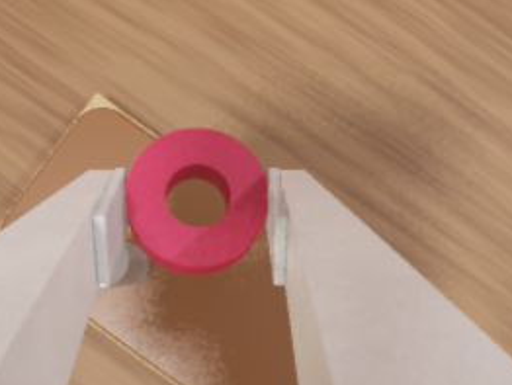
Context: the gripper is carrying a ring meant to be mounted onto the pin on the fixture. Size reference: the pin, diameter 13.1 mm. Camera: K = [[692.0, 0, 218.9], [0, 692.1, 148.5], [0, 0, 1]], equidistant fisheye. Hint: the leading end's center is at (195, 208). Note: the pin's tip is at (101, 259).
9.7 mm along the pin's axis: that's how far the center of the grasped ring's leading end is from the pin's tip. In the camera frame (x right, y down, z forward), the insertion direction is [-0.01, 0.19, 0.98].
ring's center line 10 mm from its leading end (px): (197, 196)
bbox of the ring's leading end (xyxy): [127, 144, 262, 275]
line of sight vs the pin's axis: 9°
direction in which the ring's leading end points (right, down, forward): [-0.09, 0.33, 0.94]
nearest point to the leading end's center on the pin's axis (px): (94, 257)
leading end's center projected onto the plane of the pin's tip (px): (196, 212)
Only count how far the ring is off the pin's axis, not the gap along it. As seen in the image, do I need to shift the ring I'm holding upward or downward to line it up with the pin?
downward
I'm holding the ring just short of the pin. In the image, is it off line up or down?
up
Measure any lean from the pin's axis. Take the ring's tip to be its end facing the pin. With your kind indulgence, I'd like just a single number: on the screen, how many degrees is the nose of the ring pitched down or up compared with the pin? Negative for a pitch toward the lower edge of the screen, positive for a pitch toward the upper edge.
-8°
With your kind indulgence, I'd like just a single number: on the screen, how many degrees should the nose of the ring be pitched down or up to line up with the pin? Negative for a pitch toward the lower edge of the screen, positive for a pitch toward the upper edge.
+8°
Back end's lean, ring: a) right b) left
a
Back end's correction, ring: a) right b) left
b
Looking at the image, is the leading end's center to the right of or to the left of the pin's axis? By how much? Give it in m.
0.0226 m right
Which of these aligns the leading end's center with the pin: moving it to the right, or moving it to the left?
left
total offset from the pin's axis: 0.0253 m
